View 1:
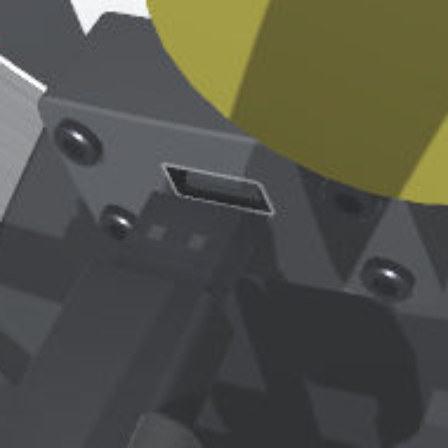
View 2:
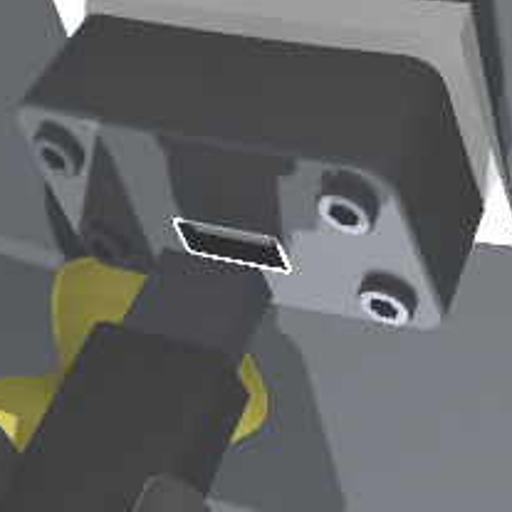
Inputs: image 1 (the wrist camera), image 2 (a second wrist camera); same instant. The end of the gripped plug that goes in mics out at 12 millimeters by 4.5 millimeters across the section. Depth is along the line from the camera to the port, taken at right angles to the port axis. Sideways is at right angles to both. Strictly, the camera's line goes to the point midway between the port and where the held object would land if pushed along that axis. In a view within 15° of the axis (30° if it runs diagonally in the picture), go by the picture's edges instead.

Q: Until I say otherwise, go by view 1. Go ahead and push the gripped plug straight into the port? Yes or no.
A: Yes. It's lined up and straight, so push it straight in.
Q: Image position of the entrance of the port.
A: (217, 189)
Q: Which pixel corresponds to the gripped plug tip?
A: (205, 212)
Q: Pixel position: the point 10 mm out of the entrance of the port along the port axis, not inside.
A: (182, 256)
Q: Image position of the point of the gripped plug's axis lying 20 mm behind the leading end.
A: (131, 355)
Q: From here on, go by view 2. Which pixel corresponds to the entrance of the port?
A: (231, 245)
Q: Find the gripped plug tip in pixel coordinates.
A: (218, 270)
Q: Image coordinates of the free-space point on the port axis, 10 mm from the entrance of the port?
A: (194, 315)
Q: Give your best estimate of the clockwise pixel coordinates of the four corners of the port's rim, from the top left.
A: (175, 220), (274, 239), (288, 270), (190, 250)
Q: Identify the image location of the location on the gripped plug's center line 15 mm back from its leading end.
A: (161, 380)
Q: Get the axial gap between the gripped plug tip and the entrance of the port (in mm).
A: 3.6
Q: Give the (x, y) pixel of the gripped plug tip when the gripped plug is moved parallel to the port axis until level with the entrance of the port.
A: (231, 245)
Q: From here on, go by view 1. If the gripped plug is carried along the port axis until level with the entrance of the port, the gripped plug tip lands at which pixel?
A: (217, 189)
